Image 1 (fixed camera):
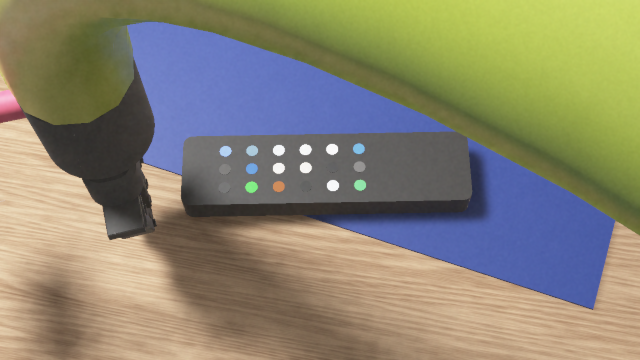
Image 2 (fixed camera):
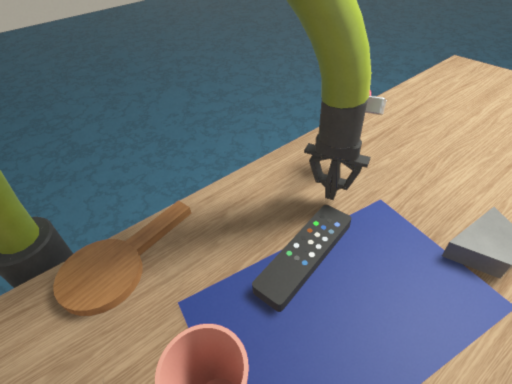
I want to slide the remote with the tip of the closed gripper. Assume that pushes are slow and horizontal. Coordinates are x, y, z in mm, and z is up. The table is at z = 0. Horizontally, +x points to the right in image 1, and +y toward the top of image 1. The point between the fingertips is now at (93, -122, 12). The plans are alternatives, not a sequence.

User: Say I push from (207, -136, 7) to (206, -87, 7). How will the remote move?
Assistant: It slides, and turns counterclockwise by about 15° (seen from above).

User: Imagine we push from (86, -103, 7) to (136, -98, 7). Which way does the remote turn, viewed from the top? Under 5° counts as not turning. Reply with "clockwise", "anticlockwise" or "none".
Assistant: none

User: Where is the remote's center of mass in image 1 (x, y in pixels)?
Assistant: (325, 174)

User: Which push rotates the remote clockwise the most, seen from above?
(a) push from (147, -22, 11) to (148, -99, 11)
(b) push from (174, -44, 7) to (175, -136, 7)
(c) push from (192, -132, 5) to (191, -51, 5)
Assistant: (c)

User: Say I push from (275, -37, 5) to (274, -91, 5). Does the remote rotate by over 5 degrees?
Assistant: Yes.

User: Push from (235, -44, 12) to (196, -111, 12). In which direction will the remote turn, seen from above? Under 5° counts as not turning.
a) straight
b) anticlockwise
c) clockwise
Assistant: c

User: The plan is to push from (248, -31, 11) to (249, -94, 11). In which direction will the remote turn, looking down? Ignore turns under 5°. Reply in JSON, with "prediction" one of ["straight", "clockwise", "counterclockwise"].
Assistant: {"prediction": "clockwise"}

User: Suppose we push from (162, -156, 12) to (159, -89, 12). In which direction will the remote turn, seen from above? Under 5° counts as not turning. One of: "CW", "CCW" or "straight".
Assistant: CW
